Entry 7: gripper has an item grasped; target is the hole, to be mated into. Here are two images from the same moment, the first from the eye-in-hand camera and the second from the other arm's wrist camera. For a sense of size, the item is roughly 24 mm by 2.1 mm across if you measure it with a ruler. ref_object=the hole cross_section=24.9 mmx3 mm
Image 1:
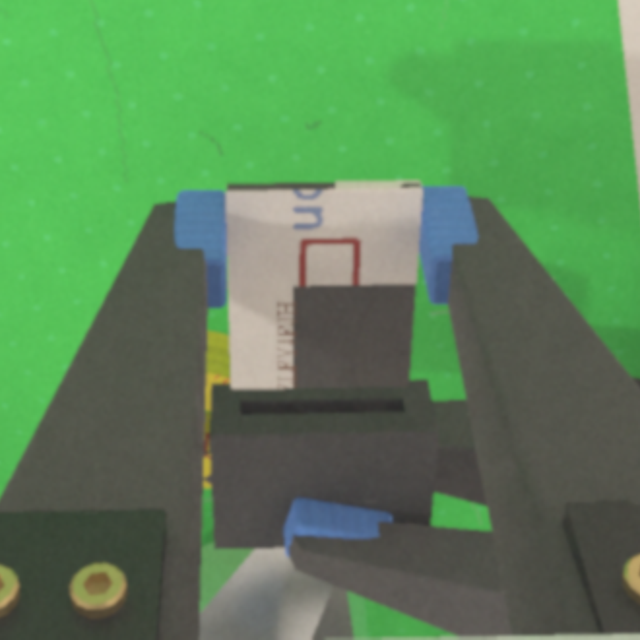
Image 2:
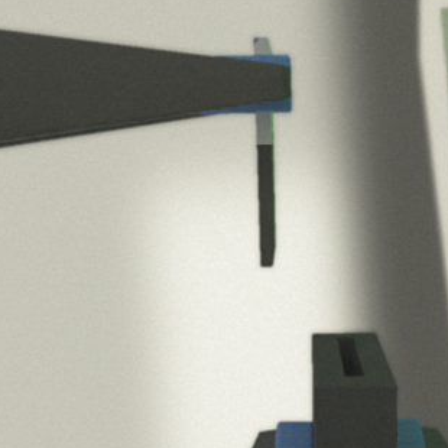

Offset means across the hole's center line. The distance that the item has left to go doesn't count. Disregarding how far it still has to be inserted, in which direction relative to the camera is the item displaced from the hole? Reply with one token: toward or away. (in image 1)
toward
